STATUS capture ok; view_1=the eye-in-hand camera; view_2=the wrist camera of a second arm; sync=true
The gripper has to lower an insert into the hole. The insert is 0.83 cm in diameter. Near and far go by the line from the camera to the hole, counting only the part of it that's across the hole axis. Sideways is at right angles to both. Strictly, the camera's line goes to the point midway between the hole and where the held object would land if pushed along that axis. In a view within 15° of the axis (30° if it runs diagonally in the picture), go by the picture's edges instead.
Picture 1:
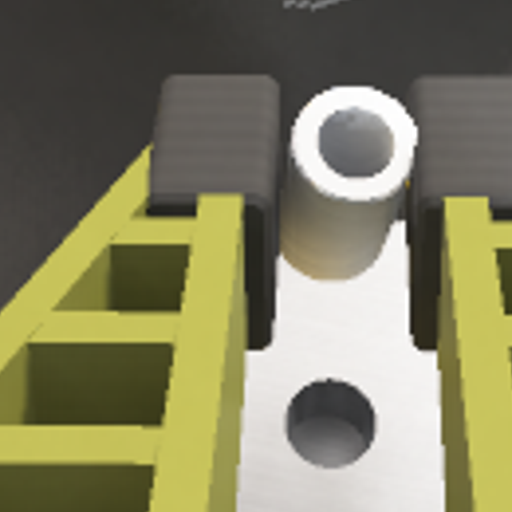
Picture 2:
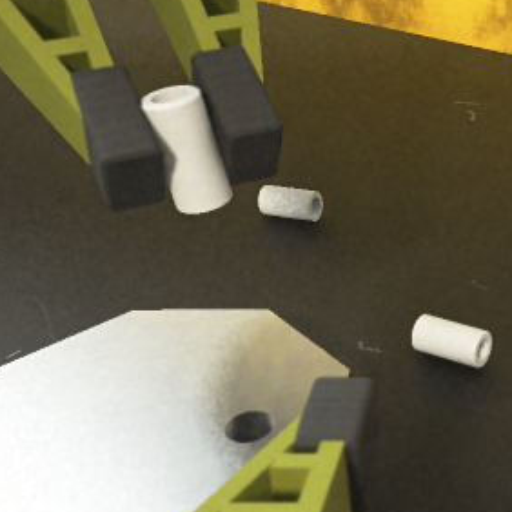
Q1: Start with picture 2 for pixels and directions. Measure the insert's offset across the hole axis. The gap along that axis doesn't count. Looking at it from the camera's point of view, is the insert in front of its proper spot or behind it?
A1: front

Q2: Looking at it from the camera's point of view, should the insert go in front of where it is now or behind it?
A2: behind

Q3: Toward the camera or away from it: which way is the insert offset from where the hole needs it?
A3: Toward

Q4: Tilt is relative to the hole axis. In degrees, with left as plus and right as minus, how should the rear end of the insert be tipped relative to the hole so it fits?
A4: -4°

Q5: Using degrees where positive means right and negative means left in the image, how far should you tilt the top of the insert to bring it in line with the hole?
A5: 4°

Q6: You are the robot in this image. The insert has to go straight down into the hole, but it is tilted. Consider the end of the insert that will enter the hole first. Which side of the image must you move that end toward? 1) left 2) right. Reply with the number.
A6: 1

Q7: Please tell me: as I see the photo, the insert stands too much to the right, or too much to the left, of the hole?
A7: Too much to the right

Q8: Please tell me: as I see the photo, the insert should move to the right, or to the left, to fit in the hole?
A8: To the left
